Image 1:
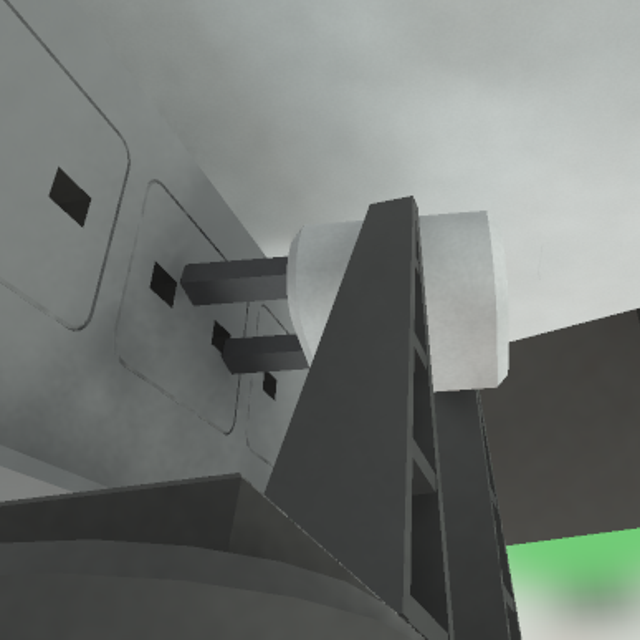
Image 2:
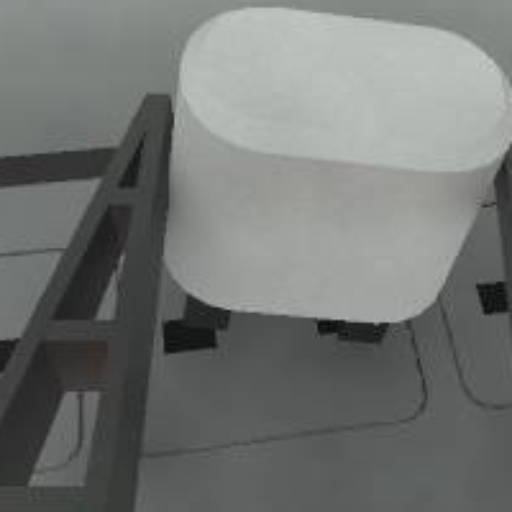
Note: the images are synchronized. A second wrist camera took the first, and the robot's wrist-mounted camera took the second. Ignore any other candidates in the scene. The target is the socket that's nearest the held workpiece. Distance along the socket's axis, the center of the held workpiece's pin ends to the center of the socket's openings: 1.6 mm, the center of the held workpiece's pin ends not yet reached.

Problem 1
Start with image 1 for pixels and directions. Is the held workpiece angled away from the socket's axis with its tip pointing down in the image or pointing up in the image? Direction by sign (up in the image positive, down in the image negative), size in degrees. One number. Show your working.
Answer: Tip at [208, 323]
50 mm back along its center line: [482, 303]
If it were straight, that would be at [480, 288]
The difference has a component of 15.2 px down in the image
At about 5.74 px/mm, that's 15.2 / 5.74 = 2.6 mm
Its tail end leans asin(2.6 / 50) = 3° that way, so its tip points up in the image
Final answer: 3
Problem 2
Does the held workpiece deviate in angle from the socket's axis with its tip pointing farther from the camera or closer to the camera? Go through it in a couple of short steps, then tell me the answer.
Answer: If it were straight, the held workpiece would be seen about 64° from end-on
It's seen about 69° from end-on
Its tail end leans 69 - 64 = 5° farther from the camera, so its tip points closer to the camera
Final answer: closer
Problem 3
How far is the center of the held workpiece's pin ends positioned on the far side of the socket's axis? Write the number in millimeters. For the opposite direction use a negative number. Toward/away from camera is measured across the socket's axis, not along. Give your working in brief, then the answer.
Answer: Image 1: tip at [208, 323], socket at [194, 314]
Image 2: tip at [282, 324], socket at [266, 325]
Let g be the gap along the axis, d the offset away from image 1's camera, and s the offset downward in image 1
s ≈ 2.0 mm
In image 1 it looks 2.1 mm out along the axis: 0.89 g + 0.46 d = 2.1
In image 2 it looks 2.4 mm across the axis (right is positive): 0.77 d + 0.64 s = 2.4
Solving: g = 1.6 mm, d = 1.5 mm
Final answer: 1.5
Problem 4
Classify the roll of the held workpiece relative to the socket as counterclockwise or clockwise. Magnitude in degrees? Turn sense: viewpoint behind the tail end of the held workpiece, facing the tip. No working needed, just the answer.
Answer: clockwise, 10°
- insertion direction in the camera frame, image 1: [-0.98, 0.14, 0.13]
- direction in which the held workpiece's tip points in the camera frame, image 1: [-1.00, 0.08, 0.04]
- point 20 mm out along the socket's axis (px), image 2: [270, 249]
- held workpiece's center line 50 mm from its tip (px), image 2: [349, 94]
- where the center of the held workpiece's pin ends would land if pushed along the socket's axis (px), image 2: [282, 329]
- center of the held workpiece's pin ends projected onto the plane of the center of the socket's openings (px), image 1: [199, 324]
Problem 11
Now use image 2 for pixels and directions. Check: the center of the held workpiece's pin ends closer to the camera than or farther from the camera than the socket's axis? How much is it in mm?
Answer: closer, 0.6 mm
